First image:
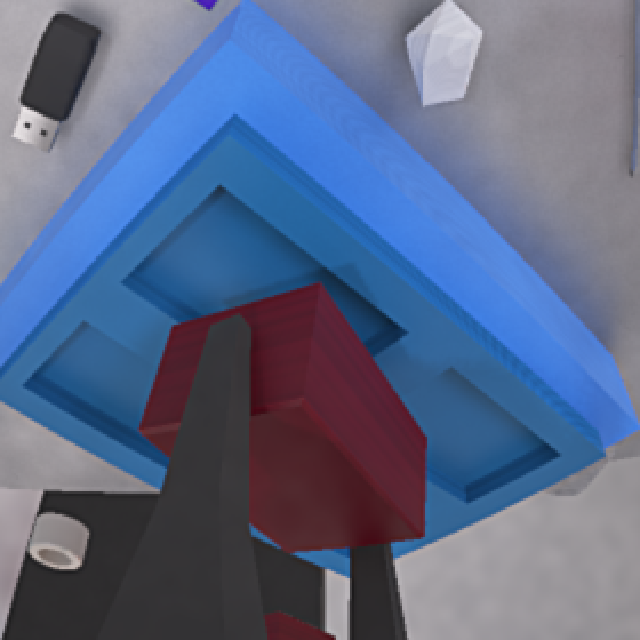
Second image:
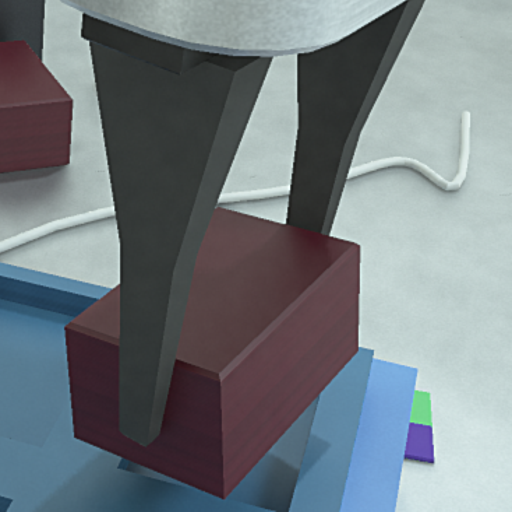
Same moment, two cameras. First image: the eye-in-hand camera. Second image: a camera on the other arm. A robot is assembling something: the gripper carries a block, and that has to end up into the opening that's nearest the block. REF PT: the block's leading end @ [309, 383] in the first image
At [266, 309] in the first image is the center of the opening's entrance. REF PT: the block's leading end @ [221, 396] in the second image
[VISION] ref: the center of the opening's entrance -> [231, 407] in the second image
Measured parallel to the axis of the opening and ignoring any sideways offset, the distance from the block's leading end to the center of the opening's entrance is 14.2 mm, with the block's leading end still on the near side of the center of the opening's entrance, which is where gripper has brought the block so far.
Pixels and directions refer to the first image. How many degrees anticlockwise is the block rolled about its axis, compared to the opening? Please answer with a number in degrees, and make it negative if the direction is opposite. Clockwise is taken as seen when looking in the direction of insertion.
-18

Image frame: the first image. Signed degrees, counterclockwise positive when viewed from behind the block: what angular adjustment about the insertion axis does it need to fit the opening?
+18

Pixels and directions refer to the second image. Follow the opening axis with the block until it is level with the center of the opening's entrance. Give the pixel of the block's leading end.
[215, 446]

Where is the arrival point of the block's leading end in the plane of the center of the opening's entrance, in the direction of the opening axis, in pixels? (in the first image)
[310, 341]

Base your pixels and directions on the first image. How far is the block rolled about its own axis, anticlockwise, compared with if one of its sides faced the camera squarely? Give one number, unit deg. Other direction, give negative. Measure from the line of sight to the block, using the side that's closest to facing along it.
33

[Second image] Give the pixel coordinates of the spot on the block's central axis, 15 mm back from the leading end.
[220, 339]

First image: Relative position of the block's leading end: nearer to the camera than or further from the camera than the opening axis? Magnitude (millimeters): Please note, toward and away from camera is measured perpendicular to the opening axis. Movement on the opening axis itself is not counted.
further, 10 mm

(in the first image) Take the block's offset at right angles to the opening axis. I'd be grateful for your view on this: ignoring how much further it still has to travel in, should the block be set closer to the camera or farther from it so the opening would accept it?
closer

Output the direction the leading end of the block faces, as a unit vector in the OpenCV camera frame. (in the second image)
[0.07, 0.91, 0.41]

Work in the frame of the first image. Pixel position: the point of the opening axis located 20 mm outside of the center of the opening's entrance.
[260, 369]

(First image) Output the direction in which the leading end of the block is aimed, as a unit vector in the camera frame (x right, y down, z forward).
[0.13, -0.69, 0.71]

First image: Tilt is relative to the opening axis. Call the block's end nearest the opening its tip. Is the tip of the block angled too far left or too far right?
Too far right

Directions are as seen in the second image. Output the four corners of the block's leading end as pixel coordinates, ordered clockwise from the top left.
[80, 440], [221, 313], [352, 355], [222, 499]

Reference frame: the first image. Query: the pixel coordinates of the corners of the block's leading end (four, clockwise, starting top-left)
[178, 324], [318, 282], [422, 433], [302, 455]

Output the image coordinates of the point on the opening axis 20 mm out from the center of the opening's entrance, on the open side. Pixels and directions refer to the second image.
[241, 337]

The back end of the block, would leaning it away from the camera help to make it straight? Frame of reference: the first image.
No

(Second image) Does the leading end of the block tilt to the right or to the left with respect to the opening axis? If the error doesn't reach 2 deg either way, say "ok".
right
